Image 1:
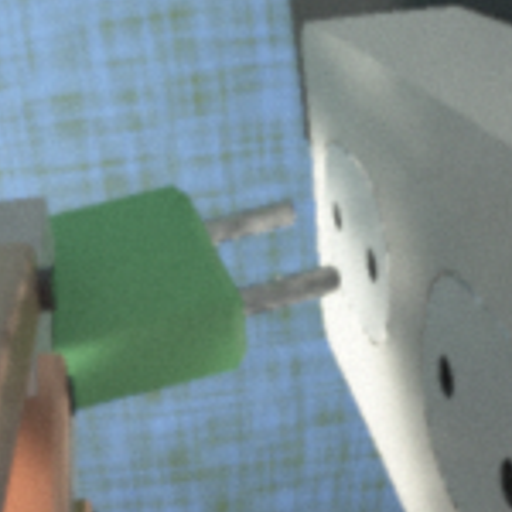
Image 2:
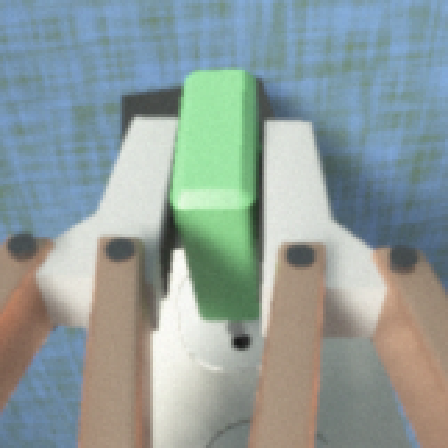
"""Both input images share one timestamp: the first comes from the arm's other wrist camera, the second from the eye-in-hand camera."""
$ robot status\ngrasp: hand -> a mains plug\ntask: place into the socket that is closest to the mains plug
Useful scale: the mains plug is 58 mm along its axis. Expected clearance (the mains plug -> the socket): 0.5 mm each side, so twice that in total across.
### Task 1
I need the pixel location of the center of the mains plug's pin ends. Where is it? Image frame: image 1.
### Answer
(313, 242)
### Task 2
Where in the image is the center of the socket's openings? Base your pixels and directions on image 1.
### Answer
(353, 239)
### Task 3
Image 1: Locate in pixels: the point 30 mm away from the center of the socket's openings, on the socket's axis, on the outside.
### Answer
(167, 268)
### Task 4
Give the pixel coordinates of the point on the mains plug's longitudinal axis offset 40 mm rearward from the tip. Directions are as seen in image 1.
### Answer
(64, 305)
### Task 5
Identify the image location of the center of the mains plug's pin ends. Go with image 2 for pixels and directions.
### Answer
(237, 295)
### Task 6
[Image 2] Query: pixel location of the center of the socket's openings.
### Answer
(235, 310)
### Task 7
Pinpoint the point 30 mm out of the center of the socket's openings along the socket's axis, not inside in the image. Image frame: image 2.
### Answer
(228, 228)
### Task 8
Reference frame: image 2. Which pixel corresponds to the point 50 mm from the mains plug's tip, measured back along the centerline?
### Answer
(219, 153)
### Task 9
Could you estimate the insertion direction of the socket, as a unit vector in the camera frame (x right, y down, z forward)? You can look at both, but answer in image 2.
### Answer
[0.06, 0.76, 0.64]
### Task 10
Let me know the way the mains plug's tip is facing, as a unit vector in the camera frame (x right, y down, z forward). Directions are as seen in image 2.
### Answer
[0.08, 0.67, 0.73]
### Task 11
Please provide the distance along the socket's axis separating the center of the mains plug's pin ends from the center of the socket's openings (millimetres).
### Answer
7 mm
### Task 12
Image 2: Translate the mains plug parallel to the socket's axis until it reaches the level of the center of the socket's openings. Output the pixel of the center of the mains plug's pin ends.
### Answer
(238, 311)
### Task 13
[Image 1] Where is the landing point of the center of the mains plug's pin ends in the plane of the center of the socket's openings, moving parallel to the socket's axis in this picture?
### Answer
(353, 235)
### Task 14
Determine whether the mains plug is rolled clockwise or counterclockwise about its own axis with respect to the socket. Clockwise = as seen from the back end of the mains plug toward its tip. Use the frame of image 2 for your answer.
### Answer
clockwise
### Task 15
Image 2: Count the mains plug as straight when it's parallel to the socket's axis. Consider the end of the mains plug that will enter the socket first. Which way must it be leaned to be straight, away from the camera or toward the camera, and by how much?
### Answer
Toward the camera, 7°
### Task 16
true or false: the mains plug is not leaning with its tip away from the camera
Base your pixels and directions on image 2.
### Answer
false
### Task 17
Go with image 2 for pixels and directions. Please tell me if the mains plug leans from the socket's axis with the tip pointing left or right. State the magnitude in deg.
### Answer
right, 1°
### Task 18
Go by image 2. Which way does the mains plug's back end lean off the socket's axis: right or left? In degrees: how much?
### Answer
left, 1°
